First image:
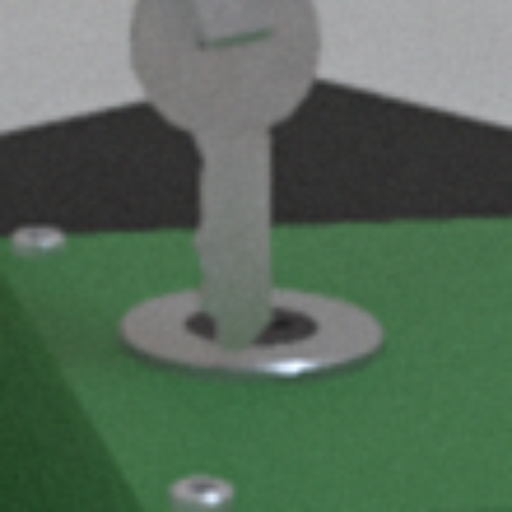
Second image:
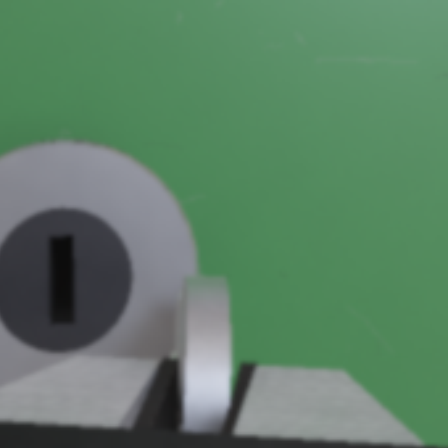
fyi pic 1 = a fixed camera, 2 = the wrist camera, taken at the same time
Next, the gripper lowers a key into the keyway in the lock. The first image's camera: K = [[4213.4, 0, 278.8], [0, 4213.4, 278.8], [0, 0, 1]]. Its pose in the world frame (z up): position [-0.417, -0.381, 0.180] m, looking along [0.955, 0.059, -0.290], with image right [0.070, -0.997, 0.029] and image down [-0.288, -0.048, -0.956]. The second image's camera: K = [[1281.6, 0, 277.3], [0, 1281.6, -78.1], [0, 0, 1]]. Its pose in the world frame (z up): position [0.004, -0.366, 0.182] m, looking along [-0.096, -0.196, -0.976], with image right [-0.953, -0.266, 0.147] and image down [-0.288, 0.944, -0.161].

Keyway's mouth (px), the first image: [251, 325]
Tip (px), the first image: [231, 348]
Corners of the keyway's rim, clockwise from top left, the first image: [208, 323], [288, 320], [294, 327], [213, 330]
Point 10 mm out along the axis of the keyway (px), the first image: [254, 233]
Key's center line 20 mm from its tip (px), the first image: [227, 156]
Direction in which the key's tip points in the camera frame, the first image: [0.02, 0.97, 0.26]
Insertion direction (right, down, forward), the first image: [-0.03, 0.96, 0.29]
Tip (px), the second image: [185, 326]
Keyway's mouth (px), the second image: [61, 279]
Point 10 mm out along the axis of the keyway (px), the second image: [60, 291]
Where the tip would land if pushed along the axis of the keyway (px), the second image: [184, 324]
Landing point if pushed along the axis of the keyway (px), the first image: [230, 363]
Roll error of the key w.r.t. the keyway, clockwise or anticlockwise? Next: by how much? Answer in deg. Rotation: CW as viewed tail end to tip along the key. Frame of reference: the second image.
4.3° clockwise
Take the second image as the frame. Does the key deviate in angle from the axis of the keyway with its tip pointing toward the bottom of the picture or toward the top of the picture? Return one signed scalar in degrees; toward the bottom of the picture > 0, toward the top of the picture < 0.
-2.1
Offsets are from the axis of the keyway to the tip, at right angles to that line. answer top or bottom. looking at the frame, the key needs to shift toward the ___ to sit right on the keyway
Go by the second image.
top
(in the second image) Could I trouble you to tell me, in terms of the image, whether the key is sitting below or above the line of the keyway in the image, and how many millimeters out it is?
Below, 4.6 mm
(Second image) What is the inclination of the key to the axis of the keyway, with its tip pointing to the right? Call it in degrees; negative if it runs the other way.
2.5
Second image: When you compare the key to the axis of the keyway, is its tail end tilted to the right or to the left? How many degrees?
2.5° left
